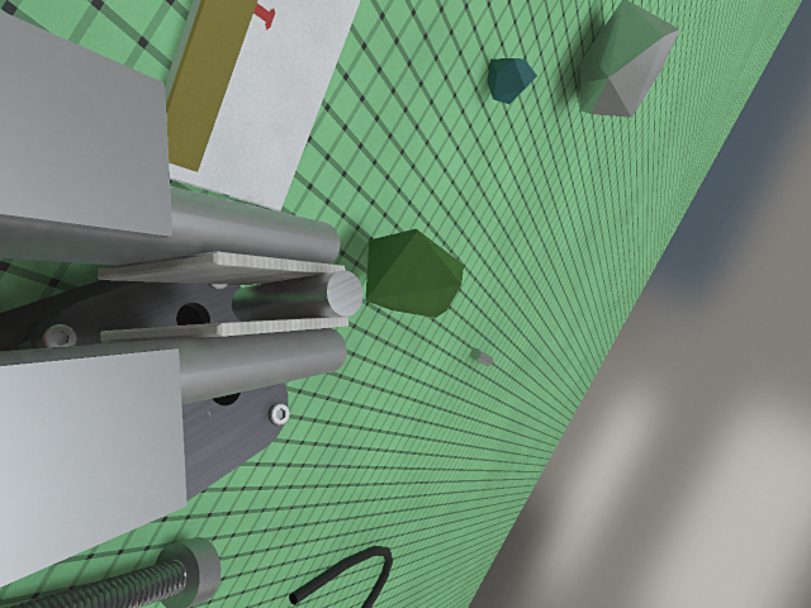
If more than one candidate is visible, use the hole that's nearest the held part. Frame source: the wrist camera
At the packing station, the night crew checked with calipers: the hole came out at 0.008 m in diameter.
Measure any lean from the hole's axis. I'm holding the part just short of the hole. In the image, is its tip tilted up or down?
Up

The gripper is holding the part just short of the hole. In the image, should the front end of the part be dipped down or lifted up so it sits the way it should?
down

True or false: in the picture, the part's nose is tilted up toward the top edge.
True

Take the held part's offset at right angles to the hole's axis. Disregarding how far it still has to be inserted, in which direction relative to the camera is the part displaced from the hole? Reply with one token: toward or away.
away
